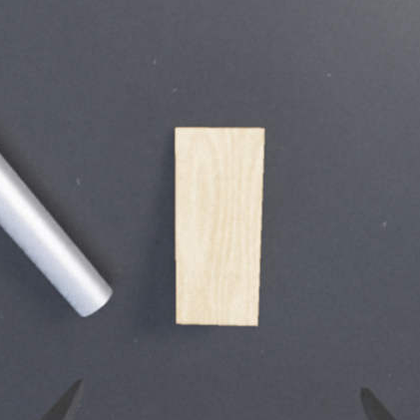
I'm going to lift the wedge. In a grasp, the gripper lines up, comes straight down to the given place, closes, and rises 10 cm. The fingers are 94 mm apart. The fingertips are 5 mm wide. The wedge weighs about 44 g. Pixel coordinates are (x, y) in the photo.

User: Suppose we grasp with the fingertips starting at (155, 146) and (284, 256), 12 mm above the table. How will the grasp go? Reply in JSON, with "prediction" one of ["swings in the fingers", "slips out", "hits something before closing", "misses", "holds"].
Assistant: {"prediction": "slips out"}
